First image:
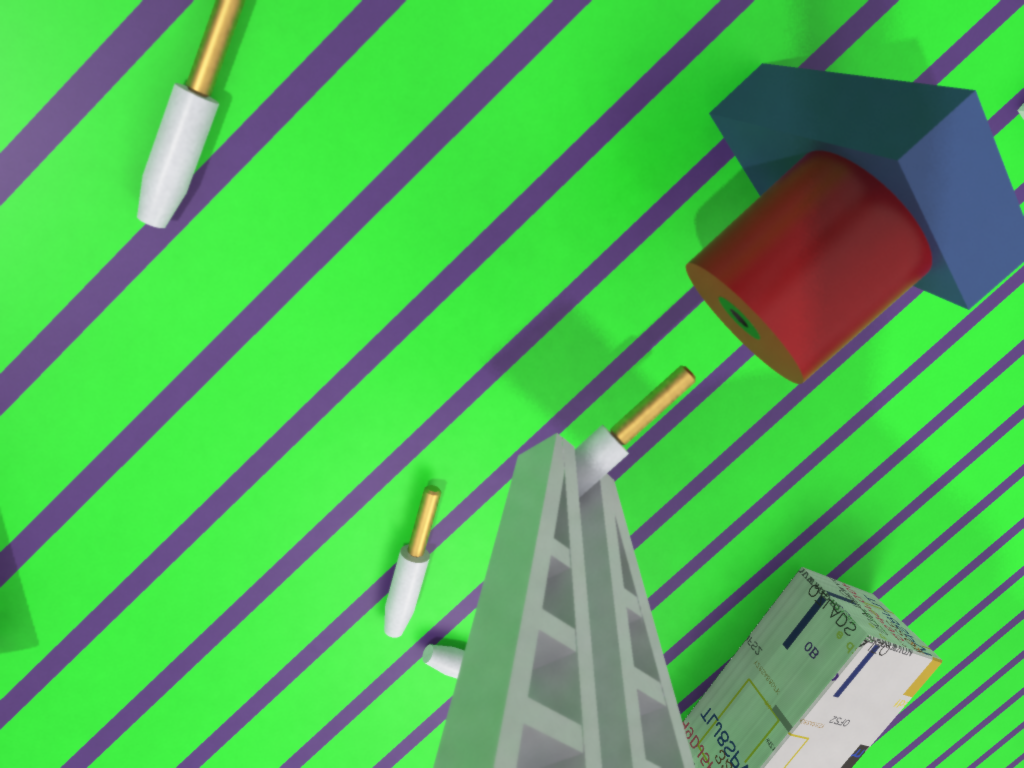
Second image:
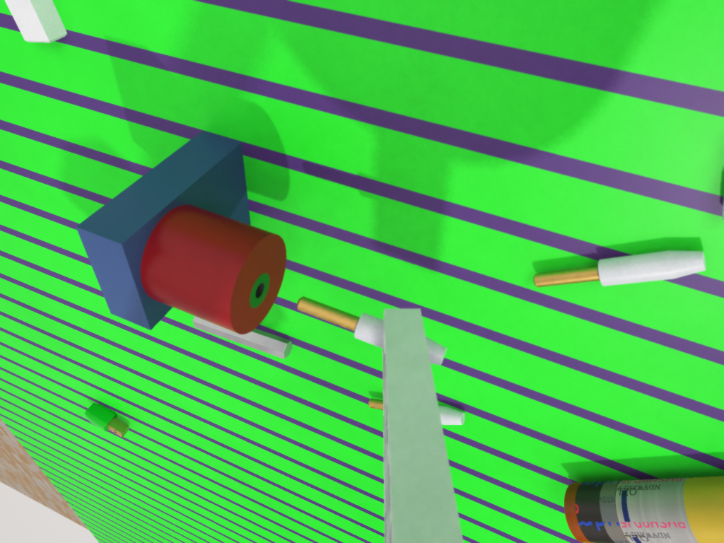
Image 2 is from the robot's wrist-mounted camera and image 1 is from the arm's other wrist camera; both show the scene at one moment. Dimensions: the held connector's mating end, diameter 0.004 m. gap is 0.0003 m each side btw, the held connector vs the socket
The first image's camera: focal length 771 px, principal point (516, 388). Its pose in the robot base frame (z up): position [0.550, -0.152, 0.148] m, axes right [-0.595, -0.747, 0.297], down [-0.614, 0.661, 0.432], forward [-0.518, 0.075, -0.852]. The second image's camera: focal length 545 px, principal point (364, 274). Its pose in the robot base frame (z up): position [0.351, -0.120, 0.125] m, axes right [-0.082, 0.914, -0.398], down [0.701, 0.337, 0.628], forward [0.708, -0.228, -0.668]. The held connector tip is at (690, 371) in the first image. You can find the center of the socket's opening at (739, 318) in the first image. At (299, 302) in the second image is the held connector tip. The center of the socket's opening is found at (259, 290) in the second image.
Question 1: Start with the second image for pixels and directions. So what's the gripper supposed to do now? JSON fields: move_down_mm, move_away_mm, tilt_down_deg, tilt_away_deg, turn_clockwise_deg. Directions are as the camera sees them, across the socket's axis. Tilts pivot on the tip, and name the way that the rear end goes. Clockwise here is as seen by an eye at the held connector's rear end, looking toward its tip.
{"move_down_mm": 0.7, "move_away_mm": 1.2, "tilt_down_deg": 0, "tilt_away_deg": 0, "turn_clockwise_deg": 0}

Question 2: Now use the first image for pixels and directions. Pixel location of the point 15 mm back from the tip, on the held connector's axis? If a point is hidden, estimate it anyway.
(627, 427)

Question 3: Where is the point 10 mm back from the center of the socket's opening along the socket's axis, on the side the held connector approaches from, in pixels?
(696, 356)

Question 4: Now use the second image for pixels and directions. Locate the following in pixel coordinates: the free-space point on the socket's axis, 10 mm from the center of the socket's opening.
(291, 302)

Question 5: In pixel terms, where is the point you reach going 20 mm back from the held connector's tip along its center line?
(366, 327)

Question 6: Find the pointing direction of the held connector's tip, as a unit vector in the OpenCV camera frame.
[-0.92, -0.32, 0.24]

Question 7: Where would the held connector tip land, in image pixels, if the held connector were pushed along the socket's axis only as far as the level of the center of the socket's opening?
(259, 287)

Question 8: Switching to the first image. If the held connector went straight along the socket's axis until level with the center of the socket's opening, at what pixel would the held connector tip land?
(743, 323)
